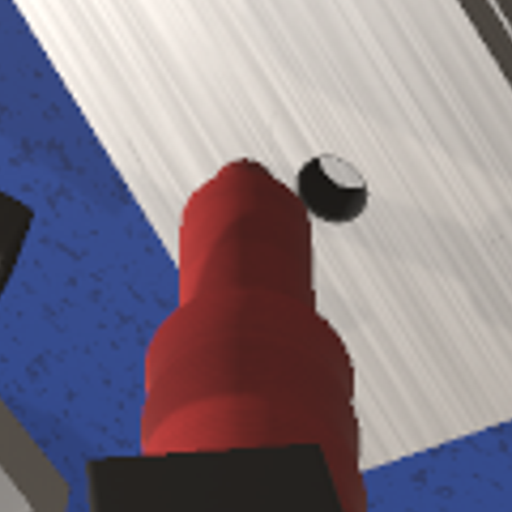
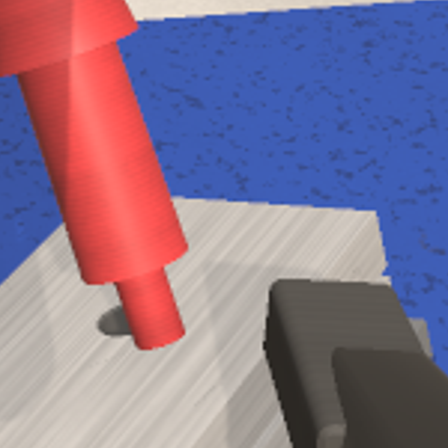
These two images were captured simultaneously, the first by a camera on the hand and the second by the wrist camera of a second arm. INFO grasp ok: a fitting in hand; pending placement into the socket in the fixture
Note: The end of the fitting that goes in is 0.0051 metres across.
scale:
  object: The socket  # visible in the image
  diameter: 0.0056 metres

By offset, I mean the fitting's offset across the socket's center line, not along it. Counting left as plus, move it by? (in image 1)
-7 mm
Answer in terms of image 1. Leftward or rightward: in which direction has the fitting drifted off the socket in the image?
Leftward
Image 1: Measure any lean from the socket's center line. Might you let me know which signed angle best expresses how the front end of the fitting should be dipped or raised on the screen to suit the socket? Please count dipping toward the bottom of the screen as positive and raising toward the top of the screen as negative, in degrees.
+2°
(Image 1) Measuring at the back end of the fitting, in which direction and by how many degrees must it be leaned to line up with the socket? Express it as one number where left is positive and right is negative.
+16°
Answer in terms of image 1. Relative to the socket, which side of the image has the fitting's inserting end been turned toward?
Left
